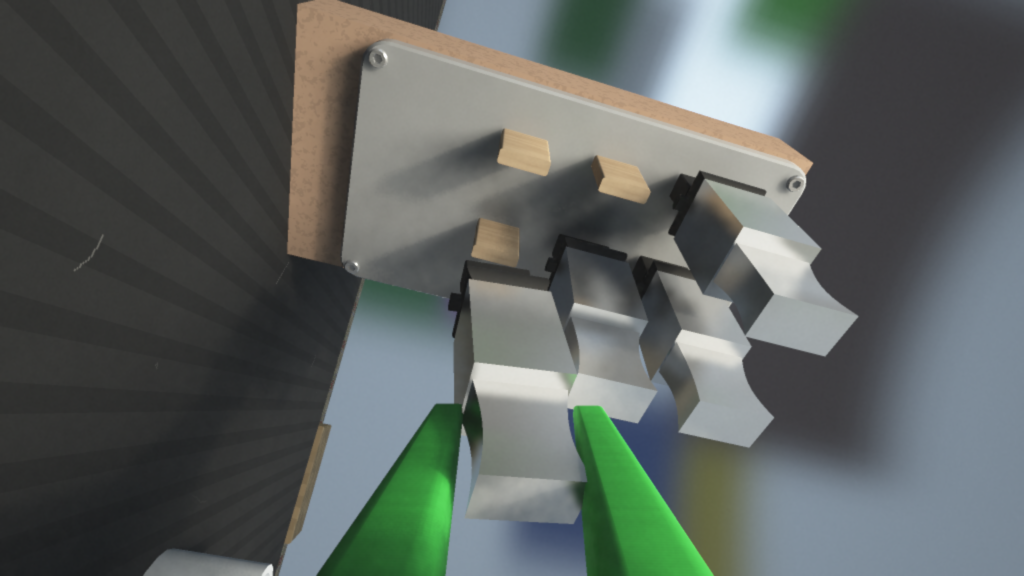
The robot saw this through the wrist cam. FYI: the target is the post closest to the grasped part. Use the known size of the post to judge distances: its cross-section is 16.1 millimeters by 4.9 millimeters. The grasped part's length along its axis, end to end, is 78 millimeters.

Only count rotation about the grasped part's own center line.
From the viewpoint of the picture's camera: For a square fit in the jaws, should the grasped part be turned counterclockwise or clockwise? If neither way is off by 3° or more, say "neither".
Counterclockwise
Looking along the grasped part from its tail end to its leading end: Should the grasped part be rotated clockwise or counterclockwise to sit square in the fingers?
Counterclockwise
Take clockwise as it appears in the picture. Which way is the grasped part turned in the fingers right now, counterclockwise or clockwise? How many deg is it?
Clockwise, 14°
